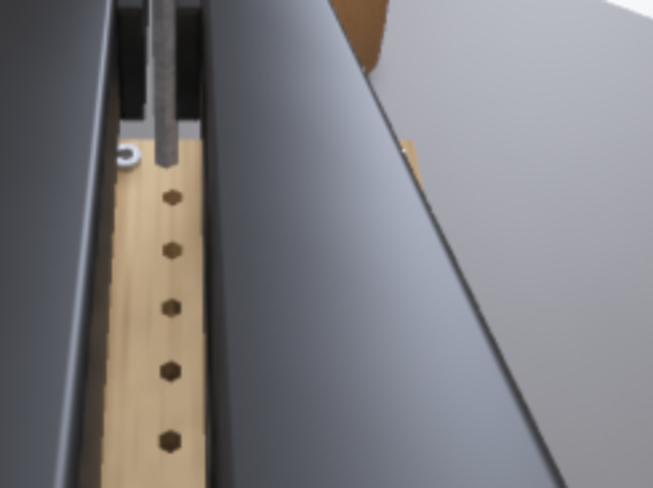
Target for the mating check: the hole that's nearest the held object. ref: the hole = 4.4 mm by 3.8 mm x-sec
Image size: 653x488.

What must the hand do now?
It's lined up and straight, so guide it straight in.

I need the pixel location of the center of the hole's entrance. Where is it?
(170, 441)

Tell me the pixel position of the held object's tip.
(166, 160)

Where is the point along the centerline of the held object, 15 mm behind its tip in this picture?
(165, 78)

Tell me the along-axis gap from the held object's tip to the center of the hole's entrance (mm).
68.7

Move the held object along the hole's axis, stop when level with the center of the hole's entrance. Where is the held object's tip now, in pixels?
(170, 441)

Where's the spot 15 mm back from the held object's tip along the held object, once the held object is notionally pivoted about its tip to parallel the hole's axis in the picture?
(165, 78)

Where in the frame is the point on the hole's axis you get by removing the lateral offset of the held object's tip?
(166, 160)

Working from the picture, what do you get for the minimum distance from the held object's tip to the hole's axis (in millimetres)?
0.0
